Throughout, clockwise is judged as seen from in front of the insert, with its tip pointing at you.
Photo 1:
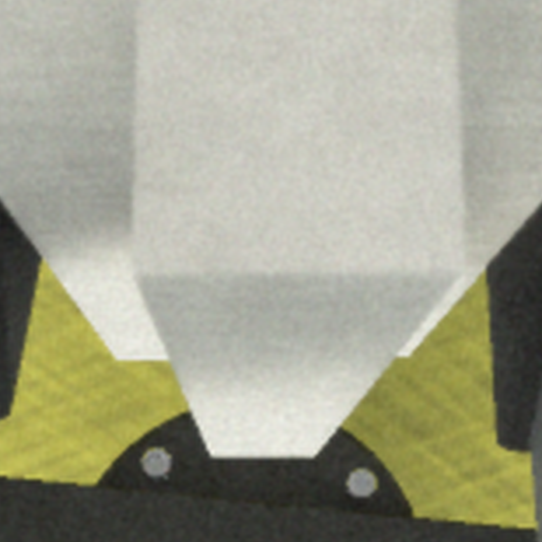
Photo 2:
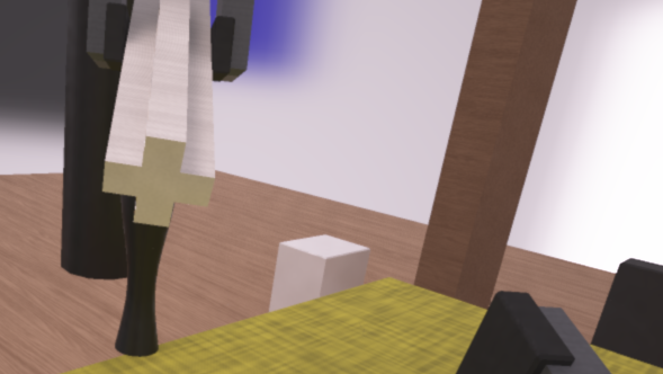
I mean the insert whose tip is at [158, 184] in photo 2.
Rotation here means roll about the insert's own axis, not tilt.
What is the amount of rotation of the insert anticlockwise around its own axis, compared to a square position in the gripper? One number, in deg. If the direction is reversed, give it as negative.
-4.0
